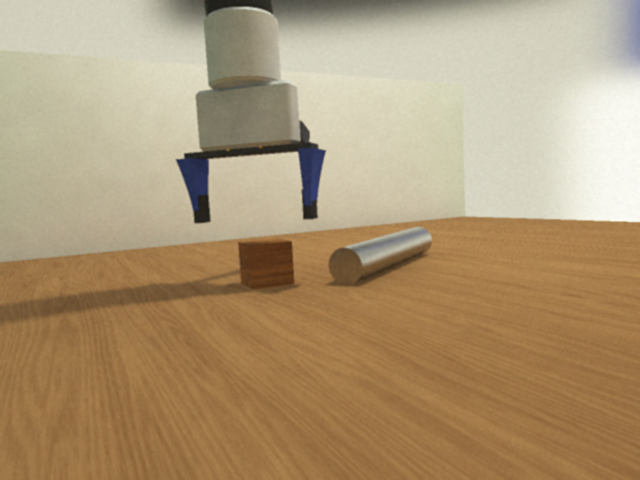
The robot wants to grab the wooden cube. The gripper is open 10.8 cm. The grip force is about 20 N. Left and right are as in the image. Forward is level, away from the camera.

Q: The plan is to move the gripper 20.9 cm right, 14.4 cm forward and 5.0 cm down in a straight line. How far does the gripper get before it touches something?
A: All the way
